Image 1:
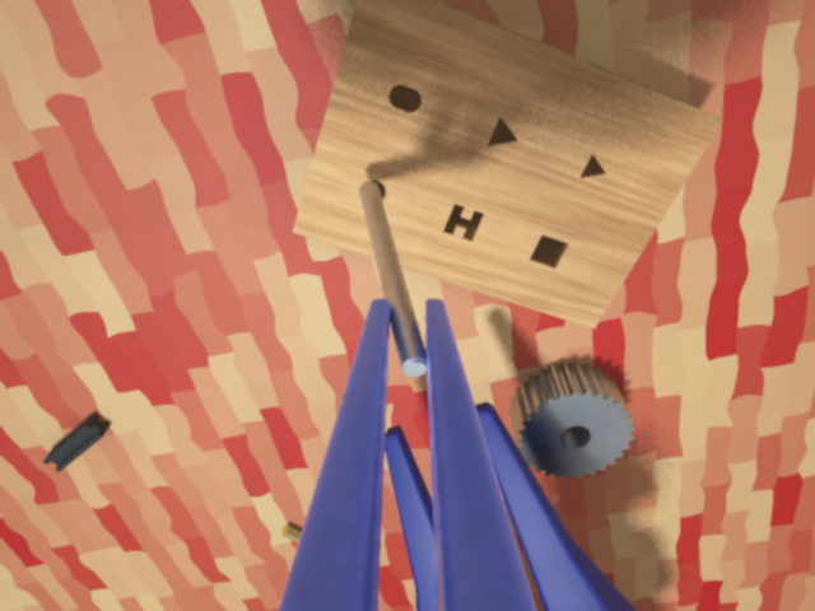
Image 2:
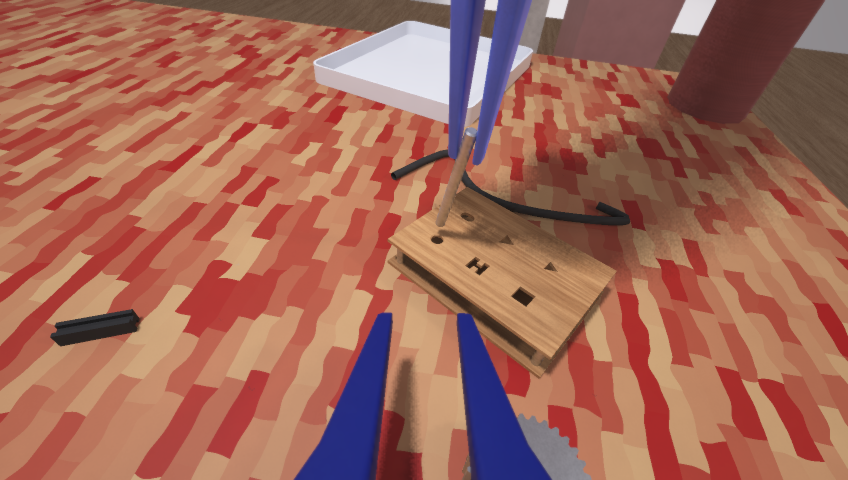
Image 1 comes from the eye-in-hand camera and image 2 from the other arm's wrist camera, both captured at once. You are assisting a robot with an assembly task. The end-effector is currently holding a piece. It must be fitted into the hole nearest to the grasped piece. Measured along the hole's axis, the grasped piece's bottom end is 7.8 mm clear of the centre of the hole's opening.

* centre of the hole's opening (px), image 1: (373, 192)
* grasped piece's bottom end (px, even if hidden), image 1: (368, 188)
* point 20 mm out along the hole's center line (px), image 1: (369, 218)
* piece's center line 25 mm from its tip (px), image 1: (382, 241)
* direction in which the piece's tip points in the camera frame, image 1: [-0.18, -0.65, 0.74]
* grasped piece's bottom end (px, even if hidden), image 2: (439, 223)
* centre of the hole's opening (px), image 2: (437, 238)
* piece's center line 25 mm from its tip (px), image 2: (449, 195)
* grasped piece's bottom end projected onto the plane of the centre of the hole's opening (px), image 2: (438, 234)
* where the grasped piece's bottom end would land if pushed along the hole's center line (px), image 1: (370, 179)
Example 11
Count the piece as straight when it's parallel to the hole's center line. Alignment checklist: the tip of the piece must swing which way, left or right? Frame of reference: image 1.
right
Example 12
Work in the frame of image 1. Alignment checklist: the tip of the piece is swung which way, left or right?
left
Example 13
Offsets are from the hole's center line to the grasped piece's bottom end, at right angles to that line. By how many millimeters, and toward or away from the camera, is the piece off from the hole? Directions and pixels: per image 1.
3.6 mm toward the camera.
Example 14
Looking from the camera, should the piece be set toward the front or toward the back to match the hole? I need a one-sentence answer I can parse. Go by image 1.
It should be set toward the back.
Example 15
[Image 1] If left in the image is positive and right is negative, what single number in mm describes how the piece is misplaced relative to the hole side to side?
+1.5 mm
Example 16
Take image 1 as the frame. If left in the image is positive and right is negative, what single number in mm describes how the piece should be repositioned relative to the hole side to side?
-1.5 mm
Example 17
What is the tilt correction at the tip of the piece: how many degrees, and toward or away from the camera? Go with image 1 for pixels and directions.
9° away from the camera
